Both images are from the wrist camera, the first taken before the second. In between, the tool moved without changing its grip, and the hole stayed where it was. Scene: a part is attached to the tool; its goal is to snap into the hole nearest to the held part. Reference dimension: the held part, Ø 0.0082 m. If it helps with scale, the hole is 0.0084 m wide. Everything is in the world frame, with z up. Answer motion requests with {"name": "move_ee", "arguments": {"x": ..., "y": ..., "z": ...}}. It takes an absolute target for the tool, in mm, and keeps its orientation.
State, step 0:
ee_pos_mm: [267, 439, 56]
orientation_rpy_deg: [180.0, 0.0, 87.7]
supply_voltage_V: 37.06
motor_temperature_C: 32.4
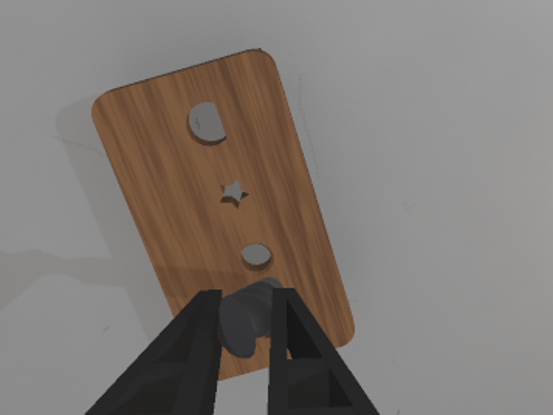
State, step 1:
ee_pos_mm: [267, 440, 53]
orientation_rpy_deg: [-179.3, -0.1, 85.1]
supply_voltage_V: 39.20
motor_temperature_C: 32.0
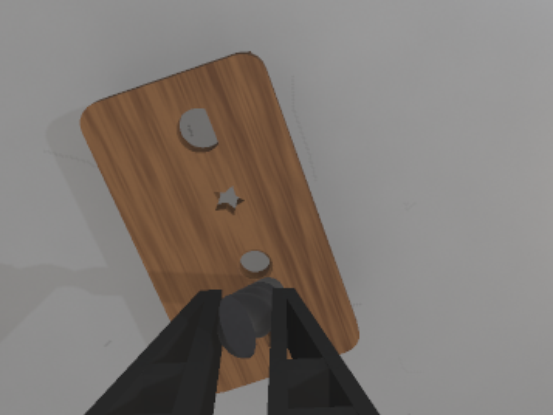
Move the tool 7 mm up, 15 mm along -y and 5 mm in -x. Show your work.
Now at [267, 440, 53]
Move by [-5, -15, 7]
x: 267 - 5 = 262
y: 440 - 15 = 425
z: 53 + 7 = 60
Answer: {"name": "move_ee", "arguments": {"x": 262, "y": 425, "z": 60}}
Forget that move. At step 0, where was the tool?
[267, 439, 56]
